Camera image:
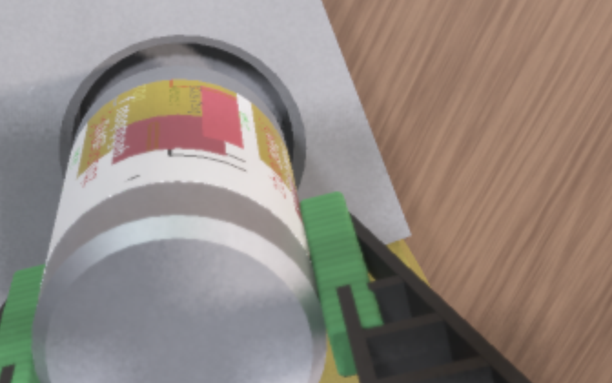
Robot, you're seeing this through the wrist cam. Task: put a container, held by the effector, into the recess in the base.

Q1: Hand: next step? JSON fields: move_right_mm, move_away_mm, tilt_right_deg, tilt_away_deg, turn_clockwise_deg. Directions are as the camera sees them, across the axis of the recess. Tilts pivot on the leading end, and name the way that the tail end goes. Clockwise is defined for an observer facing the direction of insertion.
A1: {"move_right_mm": 0.5, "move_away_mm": -0.4, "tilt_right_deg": 0, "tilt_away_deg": 0, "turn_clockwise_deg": 0}
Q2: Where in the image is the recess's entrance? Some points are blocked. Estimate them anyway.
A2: (182, 153)
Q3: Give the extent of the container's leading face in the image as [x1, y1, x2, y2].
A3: [83, 73, 275, 248]
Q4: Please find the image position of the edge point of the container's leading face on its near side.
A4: (180, 73)
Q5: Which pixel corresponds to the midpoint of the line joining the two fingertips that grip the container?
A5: (180, 250)
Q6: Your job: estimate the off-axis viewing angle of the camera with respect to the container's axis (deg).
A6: 24
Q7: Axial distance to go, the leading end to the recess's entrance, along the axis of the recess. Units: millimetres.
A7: 3.7 mm
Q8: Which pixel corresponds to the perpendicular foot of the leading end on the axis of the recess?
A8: (182, 162)
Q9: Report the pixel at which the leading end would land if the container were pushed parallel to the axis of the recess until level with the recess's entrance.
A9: (179, 155)
